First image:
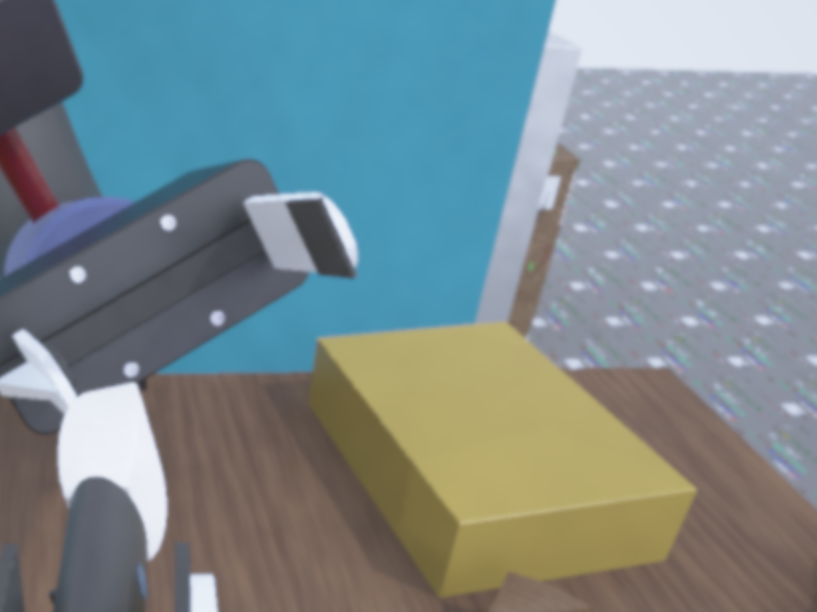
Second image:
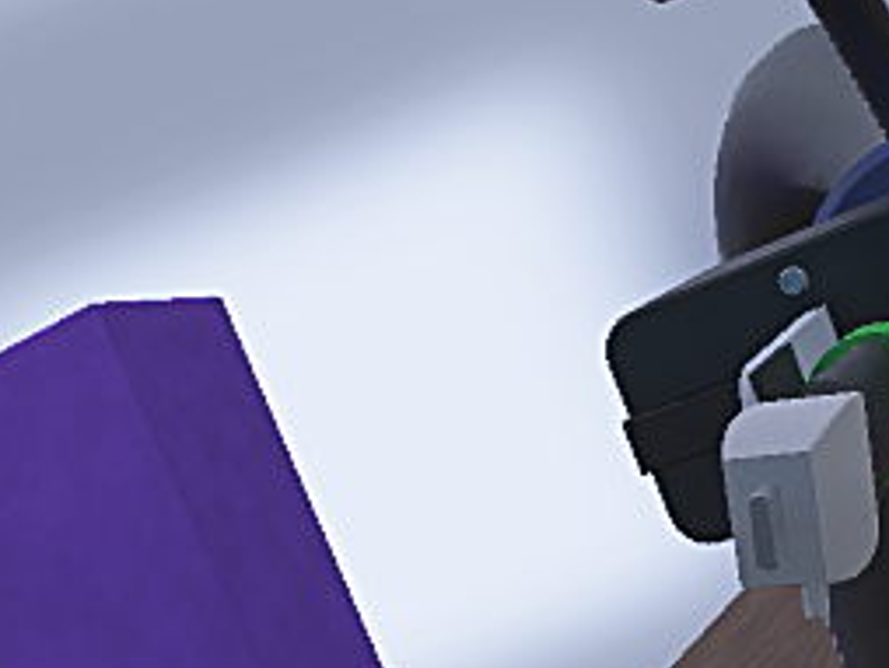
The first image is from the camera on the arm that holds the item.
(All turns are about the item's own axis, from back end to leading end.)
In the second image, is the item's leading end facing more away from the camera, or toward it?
Toward

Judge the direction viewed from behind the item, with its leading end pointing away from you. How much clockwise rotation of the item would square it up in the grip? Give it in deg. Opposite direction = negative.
13
